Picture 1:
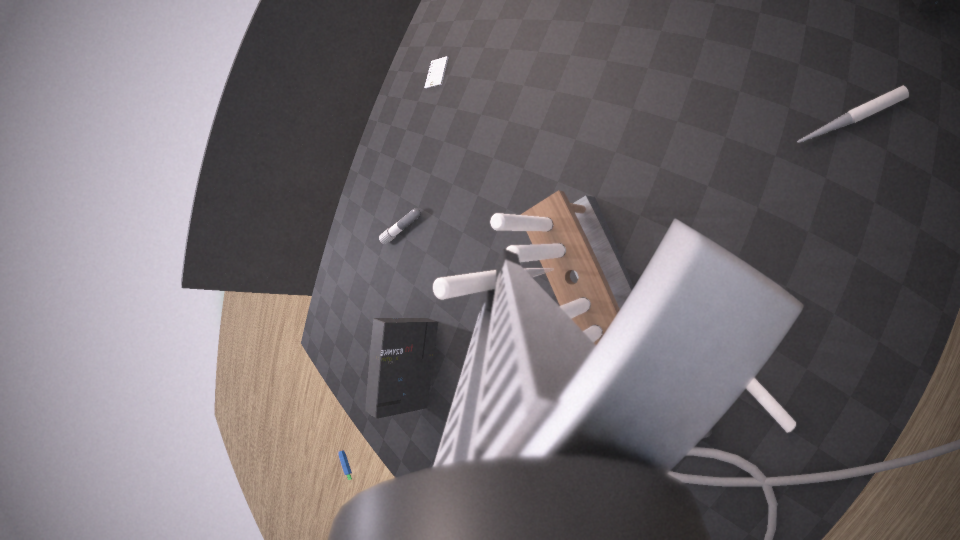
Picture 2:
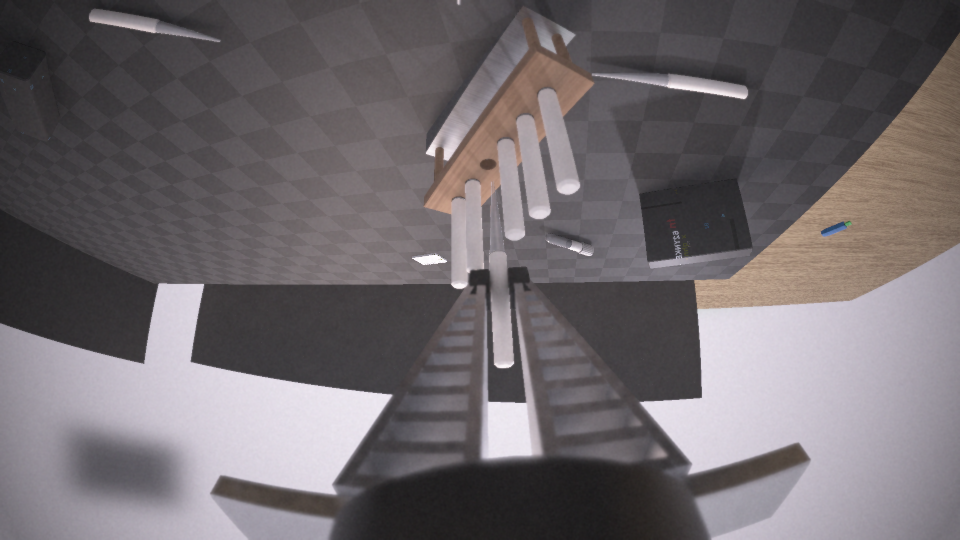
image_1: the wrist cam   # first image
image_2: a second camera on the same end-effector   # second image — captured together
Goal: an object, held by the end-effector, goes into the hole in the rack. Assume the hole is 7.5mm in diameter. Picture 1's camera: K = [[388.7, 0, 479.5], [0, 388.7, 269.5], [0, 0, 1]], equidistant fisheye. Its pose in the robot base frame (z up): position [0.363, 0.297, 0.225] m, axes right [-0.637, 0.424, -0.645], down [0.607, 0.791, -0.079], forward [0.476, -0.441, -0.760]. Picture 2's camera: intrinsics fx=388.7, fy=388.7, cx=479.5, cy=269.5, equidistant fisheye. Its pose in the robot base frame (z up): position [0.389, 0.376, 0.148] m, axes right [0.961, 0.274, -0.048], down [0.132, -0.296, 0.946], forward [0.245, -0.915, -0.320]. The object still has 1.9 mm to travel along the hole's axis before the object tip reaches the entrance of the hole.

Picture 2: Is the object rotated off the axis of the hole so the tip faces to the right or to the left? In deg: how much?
0°
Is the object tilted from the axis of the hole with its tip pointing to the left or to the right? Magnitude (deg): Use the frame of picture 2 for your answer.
0°
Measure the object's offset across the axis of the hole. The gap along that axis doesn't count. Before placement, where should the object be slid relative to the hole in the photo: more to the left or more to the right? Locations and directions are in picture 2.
It should be slid more to the left.
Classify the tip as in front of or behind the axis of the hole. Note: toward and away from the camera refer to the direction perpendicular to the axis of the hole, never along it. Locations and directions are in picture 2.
behind
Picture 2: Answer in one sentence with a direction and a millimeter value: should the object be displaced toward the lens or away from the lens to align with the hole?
It should be displaced 10.2 mm toward the lens.
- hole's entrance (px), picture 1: (571, 277)
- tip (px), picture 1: (552, 269)
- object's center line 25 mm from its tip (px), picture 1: (529, 273)
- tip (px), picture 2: (492, 181)
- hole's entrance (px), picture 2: (488, 164)
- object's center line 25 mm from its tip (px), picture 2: (495, 225)
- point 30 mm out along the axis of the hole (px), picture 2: (491, 218)
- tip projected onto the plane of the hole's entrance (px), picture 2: (492, 178)
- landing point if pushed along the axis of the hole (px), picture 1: (554, 268)
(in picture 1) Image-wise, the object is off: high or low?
High
